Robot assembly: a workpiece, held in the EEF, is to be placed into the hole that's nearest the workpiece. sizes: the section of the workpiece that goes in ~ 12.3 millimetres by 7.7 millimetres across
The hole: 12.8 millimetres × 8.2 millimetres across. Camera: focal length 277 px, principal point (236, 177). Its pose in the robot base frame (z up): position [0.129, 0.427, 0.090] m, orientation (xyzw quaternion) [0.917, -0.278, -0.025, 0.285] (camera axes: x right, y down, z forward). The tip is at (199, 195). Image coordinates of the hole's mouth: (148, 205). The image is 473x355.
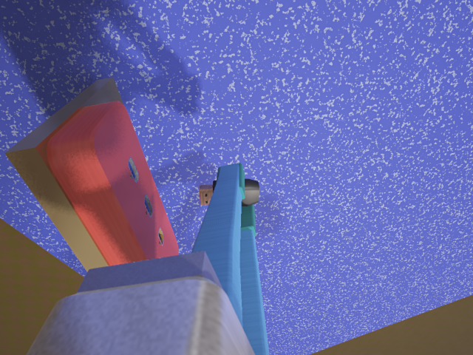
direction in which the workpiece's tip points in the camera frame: [-0.99, 0.05, -0.09]
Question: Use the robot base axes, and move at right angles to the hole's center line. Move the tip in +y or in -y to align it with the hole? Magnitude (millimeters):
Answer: 0.3 mm +y
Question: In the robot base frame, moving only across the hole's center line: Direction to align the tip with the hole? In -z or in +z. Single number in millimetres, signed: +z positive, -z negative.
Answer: +1.2
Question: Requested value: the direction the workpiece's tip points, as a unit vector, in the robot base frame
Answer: [-0.85, 0.53, -0.01]
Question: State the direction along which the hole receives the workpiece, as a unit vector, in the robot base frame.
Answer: [-0.92, 0.40, 0.00]
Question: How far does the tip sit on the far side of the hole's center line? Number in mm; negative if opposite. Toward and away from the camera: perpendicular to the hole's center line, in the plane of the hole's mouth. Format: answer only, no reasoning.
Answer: +1.2
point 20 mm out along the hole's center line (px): (180, 199)
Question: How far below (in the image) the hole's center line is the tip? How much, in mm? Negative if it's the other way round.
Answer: -0.4
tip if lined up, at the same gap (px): (199, 195)
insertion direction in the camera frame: [-0.98, 0.19, -0.01]
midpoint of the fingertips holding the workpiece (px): (237, 189)
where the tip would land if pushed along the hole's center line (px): (148, 204)
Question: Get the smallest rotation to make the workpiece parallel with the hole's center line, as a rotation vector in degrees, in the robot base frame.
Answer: [0, 1, 9]
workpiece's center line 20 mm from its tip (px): (232, 193)
